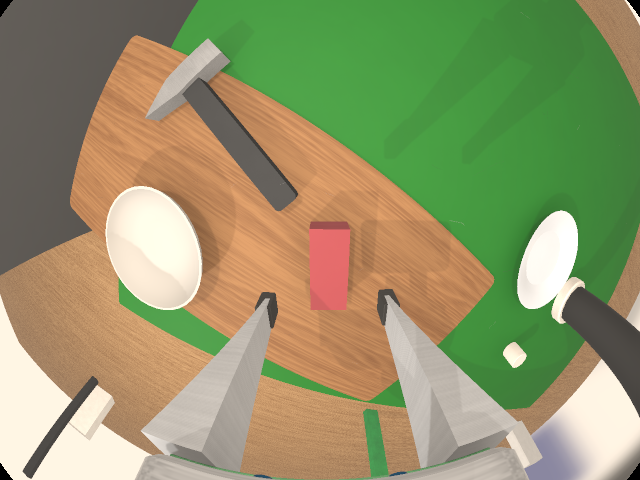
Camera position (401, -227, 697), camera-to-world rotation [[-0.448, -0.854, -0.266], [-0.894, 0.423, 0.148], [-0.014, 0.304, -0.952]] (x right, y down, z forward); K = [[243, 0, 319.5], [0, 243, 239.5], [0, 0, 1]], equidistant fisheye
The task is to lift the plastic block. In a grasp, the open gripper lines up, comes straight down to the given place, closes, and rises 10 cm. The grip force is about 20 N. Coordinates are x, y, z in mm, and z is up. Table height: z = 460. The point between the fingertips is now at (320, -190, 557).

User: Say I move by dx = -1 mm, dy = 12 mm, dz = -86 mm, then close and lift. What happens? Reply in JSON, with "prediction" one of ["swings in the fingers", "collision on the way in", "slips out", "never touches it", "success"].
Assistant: {"prediction": "success"}

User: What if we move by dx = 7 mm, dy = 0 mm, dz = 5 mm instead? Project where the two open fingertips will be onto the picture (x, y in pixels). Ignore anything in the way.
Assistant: (270, 299) and (375, 297)

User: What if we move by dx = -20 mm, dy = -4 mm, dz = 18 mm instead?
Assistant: (294, 338) and (398, 333)

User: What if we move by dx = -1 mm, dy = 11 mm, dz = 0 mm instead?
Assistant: (265, 309) and (363, 307)

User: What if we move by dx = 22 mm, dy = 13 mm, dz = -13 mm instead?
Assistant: (250, 276) and (345, 274)
